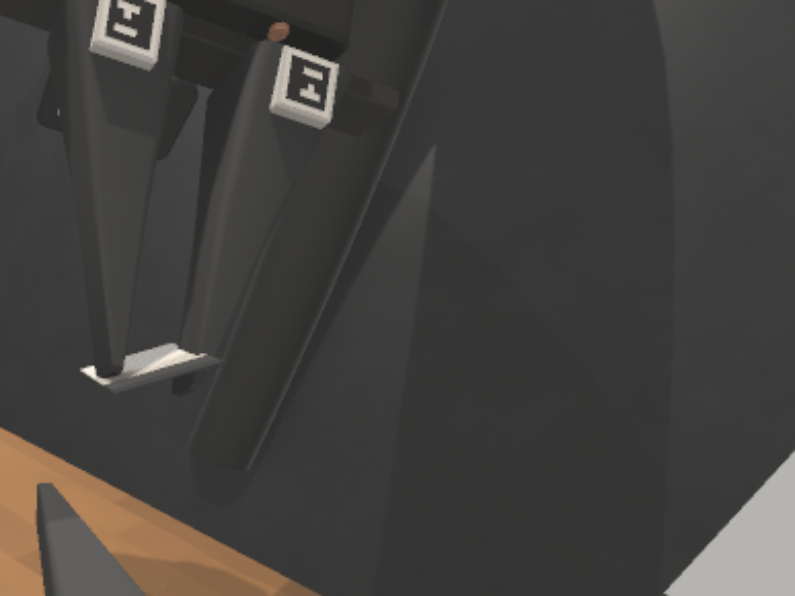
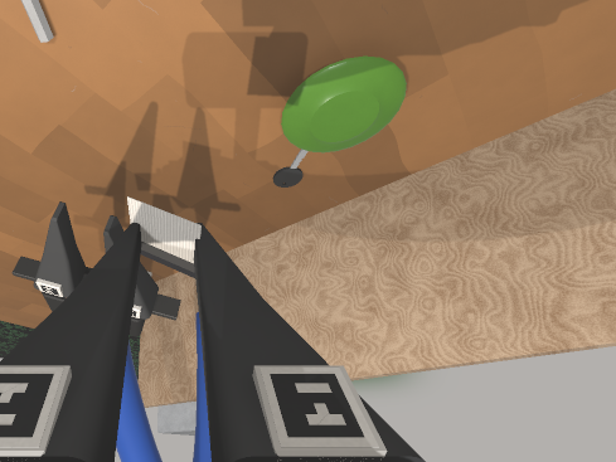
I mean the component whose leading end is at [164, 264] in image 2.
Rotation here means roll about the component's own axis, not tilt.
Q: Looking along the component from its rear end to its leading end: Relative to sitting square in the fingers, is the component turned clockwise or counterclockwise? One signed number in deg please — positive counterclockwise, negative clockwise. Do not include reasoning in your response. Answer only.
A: -28

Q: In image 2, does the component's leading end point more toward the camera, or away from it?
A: Away
